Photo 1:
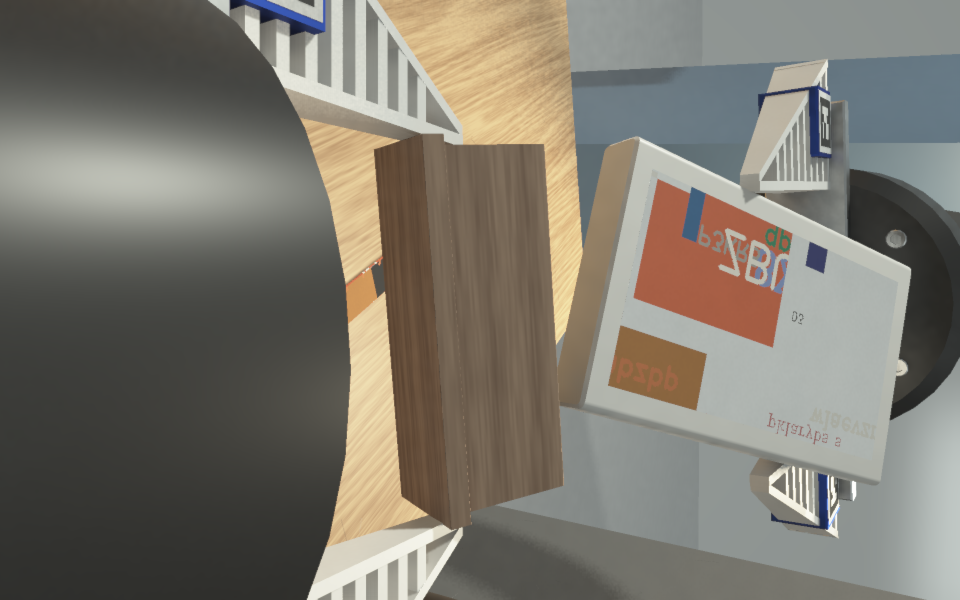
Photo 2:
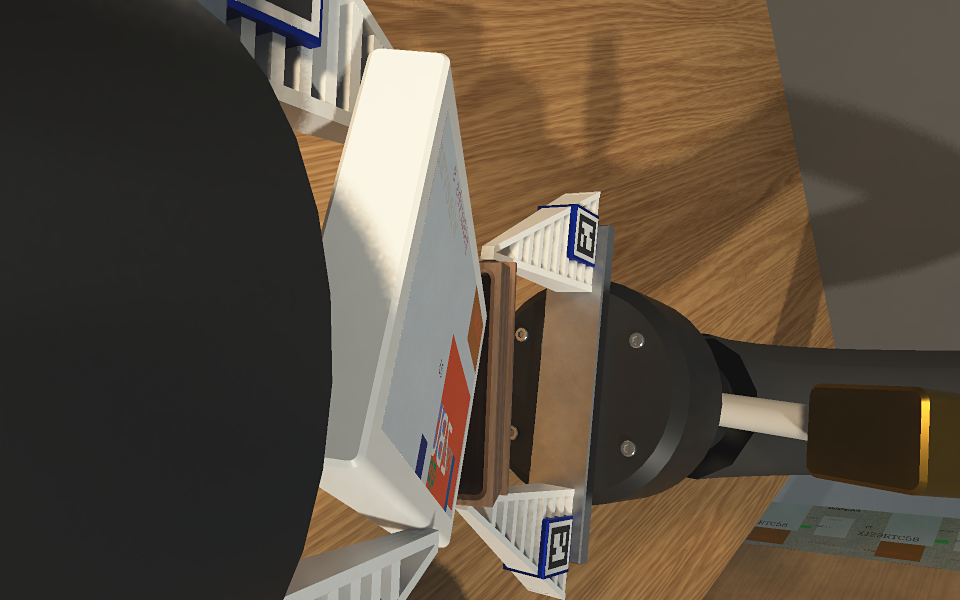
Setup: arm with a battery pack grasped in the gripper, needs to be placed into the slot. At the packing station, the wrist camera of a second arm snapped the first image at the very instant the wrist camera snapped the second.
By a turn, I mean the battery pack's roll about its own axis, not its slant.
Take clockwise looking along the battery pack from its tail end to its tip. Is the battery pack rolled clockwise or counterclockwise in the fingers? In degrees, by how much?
5° clockwise

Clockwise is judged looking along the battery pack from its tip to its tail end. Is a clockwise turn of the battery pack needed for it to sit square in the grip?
Yes

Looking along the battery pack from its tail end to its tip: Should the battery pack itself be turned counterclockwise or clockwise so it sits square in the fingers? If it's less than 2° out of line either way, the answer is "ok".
Counterclockwise
